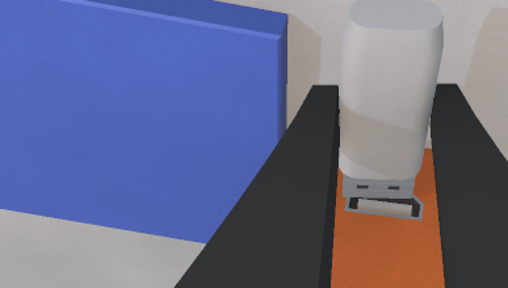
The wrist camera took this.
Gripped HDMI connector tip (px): (377, 189)
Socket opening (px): (385, 202)
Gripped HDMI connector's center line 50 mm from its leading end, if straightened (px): (383, 9)
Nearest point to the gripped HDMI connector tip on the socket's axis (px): (385, 195)
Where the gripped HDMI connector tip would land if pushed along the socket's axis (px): (376, 196)

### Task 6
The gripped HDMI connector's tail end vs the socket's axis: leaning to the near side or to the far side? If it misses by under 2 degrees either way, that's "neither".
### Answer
neither

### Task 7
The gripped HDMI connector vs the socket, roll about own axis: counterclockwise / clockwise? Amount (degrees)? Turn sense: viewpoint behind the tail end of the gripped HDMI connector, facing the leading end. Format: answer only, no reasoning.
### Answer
Counterclockwise, 8 degrees

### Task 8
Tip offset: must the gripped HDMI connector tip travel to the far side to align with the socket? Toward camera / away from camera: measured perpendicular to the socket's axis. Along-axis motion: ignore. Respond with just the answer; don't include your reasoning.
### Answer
No

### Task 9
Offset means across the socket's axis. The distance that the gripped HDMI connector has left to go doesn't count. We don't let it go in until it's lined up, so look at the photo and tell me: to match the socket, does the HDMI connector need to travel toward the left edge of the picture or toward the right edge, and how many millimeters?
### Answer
Toward the right edge, 2 mm

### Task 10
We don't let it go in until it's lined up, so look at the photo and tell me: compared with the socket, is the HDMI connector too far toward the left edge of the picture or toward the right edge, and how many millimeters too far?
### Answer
Toward the left edge, 2 mm

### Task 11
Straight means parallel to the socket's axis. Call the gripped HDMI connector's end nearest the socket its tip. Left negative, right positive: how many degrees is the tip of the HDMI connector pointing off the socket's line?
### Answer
-2°

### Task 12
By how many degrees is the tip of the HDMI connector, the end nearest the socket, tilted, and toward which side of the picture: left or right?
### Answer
2° to the left
